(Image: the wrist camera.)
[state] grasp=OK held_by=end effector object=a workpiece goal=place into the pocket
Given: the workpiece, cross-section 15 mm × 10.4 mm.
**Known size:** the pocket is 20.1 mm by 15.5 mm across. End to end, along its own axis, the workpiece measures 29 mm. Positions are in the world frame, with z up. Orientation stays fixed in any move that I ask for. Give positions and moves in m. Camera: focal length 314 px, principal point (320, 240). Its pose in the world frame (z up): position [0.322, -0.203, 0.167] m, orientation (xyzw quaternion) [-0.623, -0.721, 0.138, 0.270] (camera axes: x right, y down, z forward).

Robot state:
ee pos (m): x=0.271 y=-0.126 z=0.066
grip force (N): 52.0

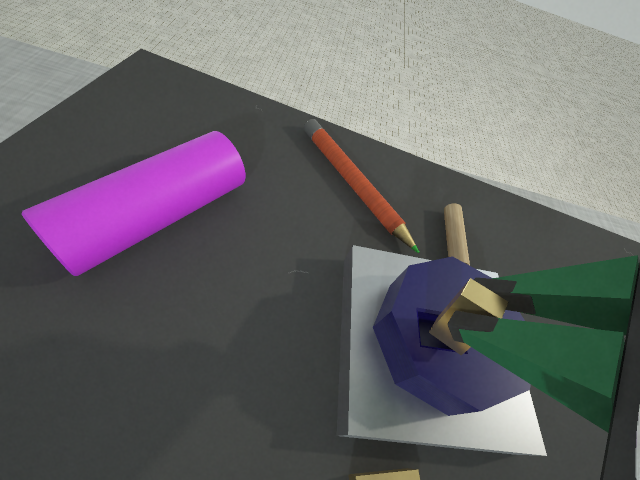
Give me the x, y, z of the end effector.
x=0.271 y=-0.126 z=0.066

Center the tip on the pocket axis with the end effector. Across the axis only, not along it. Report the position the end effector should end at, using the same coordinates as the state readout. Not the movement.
x=0.267 y=-0.126 z=0.066
